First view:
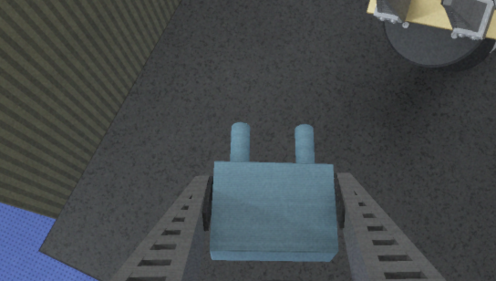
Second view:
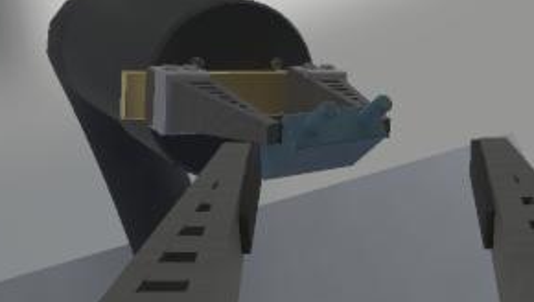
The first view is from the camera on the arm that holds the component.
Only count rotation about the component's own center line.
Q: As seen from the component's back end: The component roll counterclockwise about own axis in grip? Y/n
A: no

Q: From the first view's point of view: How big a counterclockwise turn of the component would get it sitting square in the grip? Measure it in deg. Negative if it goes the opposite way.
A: 5

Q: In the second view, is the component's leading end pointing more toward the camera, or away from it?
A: toward

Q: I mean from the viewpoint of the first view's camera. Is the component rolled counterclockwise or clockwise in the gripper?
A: clockwise
